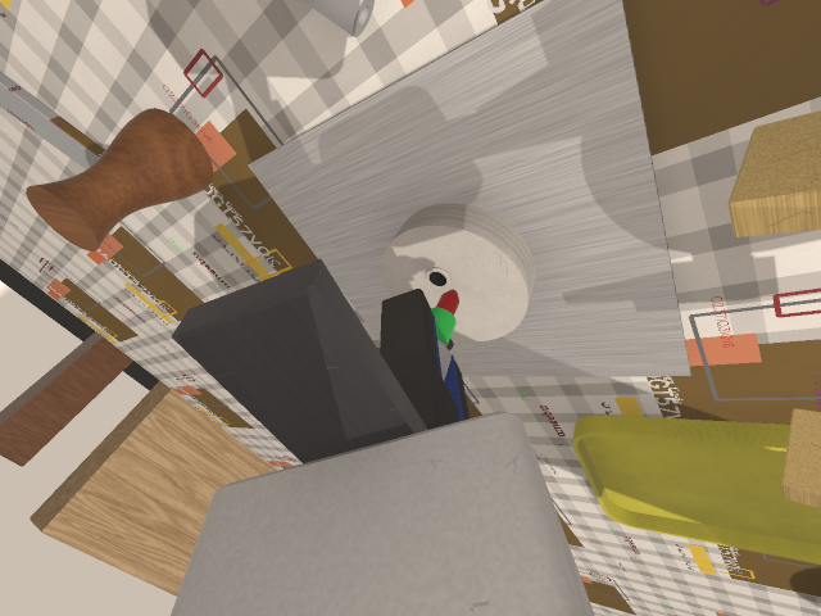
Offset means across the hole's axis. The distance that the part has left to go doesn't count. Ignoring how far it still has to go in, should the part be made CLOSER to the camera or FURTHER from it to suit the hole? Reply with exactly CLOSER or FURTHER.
FURTHER
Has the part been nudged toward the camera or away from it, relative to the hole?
Toward it
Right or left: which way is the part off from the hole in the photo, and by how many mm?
Right, 8 mm
